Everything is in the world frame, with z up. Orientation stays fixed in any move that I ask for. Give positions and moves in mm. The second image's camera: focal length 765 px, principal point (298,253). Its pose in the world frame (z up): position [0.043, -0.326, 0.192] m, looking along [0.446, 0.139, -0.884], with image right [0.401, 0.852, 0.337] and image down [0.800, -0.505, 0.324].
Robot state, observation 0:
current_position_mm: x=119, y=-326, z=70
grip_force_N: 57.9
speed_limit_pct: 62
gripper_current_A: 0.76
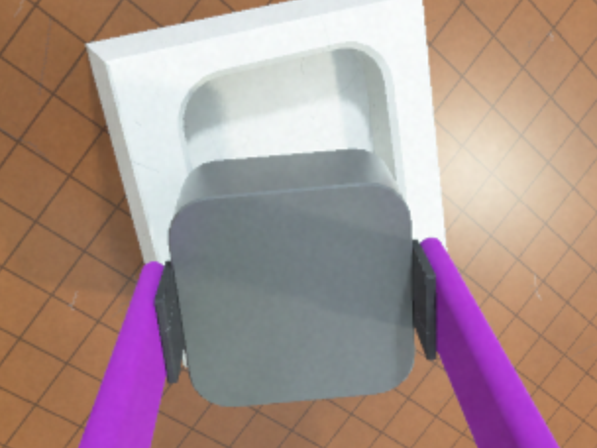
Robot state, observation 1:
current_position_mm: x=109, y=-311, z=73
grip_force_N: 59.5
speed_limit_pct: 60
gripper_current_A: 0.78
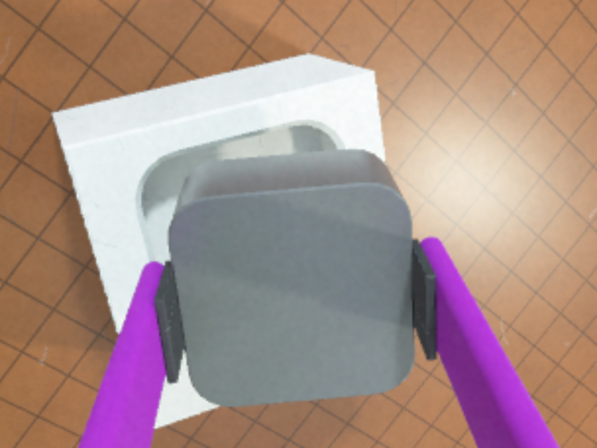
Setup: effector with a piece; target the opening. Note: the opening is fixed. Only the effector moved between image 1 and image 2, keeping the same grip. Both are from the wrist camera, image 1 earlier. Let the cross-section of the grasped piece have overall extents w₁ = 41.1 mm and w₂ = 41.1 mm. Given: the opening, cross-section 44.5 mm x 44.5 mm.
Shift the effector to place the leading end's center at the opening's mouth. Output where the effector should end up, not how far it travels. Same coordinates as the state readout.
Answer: x=110, y=-314, z=57
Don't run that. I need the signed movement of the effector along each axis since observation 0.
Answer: x=-10, y=15, z=3
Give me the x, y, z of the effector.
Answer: x=109, y=-311, z=73
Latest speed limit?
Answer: 60%
